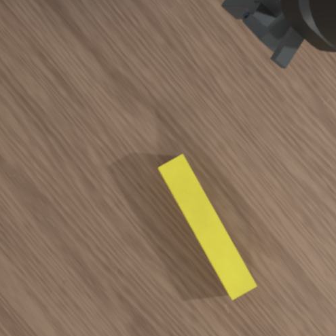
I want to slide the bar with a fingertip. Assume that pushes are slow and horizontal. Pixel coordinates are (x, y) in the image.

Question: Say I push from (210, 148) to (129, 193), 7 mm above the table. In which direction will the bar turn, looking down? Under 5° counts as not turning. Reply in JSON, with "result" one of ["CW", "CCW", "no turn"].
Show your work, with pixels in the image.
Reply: In the image, it goes mostly left.
The center of mass is at (206, 226).
The push's line passes above the center of mass.
Pushing left, above the center of mass, turns it counterclockwise.
Answer: {"result": "CCW"}
